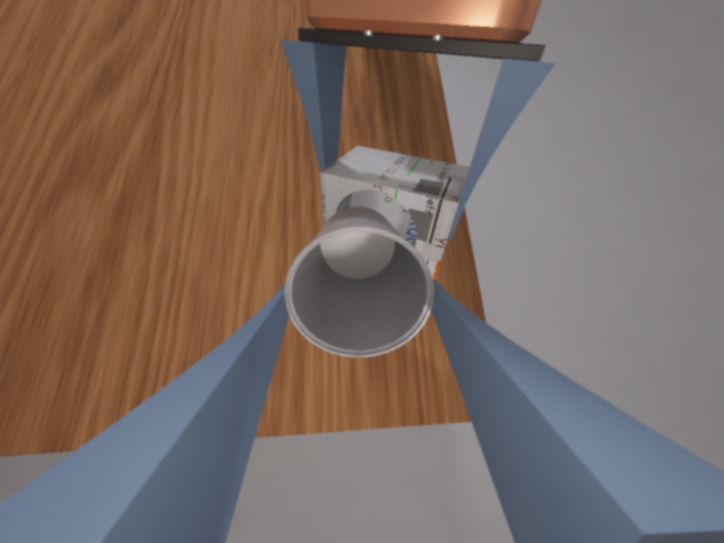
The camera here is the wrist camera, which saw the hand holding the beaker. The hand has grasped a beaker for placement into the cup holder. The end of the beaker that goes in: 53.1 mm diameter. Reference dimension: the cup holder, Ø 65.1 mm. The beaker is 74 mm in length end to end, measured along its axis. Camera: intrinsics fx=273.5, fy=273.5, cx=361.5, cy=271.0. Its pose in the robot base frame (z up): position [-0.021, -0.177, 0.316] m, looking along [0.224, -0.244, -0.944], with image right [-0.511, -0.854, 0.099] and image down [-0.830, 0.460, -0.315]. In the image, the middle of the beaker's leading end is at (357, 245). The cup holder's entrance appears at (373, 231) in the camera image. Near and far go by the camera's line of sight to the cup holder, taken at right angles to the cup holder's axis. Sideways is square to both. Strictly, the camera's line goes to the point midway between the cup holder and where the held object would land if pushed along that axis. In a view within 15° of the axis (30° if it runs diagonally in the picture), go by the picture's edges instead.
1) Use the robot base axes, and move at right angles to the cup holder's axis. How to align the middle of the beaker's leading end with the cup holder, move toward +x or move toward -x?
-x

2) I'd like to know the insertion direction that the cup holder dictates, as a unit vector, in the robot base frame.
[0.46, -0.77, -0.43]

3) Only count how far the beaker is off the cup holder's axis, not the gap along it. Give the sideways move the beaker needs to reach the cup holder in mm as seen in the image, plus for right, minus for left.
+3.5 mm

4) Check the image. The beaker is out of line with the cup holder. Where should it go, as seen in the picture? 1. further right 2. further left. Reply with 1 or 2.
1

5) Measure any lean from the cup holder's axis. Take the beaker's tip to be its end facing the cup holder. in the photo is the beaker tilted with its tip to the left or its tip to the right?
left

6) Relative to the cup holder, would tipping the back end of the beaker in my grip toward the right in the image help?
No

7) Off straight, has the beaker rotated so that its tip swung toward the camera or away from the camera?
Away from the camera

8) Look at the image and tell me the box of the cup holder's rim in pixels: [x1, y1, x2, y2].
[334, 189, 416, 267]

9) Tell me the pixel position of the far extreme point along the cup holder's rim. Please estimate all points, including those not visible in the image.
(354, 257)

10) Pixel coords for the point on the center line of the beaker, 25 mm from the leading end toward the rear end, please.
(358, 258)

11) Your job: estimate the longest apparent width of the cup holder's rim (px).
88

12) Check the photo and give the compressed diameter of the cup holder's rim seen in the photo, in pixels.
71

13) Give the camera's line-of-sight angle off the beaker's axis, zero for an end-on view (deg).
19

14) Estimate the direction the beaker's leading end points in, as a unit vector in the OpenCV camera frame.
[-0.03, -0.42, 0.91]

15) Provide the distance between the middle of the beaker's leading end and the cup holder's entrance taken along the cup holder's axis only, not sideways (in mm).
20.6

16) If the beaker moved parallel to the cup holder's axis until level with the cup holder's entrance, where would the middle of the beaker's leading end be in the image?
(368, 230)
